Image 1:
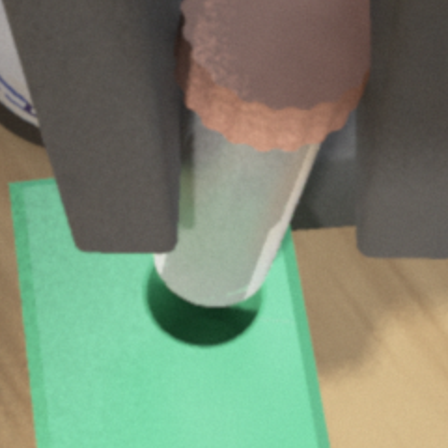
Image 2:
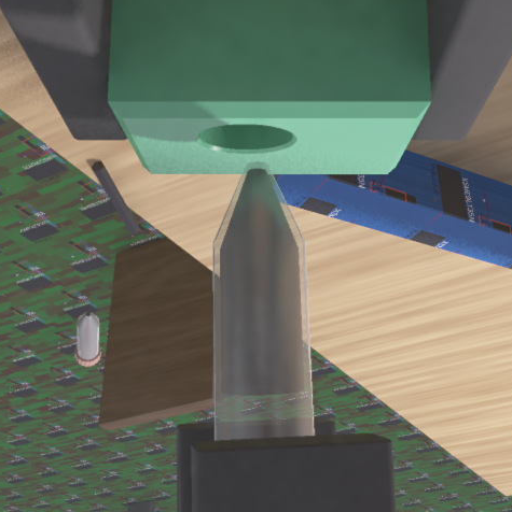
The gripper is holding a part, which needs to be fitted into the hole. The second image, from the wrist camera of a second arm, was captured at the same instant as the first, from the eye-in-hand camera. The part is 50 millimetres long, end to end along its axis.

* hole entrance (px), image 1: (204, 290)
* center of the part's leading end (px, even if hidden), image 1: (200, 291)
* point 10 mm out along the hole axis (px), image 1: (206, 249)
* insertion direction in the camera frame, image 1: [-0.06, 0.39, 0.92]
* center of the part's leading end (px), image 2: (256, 165)
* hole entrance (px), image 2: (246, 139)
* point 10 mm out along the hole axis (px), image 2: (245, 217)
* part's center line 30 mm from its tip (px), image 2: (263, 411)
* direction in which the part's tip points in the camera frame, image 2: [-0.03, -0.94, 0.33]
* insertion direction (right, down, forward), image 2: [0.00, -0.97, 0.24]
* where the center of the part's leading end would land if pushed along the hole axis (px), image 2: (256, 141)
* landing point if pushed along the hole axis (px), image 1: (200, 303)

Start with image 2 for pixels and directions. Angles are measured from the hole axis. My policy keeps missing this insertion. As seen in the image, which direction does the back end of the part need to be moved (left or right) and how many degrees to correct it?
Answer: Left, 2 degrees

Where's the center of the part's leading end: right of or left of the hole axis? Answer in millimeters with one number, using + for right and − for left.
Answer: 1.4

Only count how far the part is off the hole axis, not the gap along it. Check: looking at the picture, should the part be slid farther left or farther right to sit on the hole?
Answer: Farther left

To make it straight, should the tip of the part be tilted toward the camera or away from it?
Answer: The tip should be tilted 5° toward the camera.

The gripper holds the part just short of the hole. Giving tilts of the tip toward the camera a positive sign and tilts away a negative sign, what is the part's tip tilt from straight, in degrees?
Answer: -5°

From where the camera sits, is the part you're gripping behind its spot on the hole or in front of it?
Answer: Behind

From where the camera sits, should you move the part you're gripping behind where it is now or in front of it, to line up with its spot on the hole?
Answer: In front
